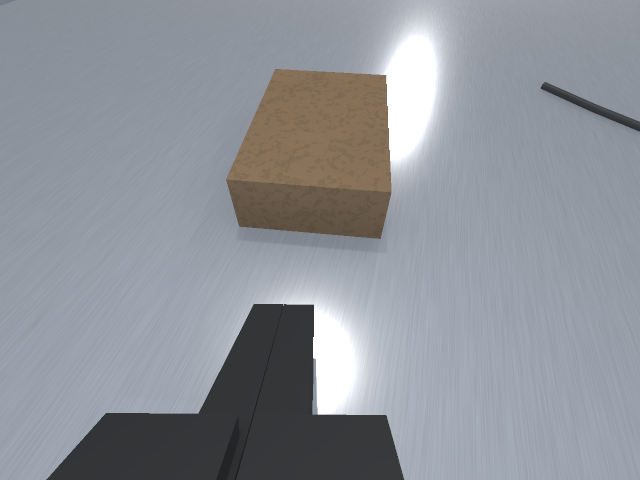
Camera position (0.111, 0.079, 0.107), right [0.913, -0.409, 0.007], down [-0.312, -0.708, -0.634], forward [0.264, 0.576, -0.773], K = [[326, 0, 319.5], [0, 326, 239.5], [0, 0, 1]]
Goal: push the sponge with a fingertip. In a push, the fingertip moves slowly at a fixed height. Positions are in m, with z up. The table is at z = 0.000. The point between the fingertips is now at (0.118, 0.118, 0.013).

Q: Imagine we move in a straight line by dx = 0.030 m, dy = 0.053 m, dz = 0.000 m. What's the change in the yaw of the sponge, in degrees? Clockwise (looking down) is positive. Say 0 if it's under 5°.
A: 0

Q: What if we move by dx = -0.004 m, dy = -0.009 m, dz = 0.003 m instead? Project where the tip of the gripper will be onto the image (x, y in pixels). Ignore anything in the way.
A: (281, 372)
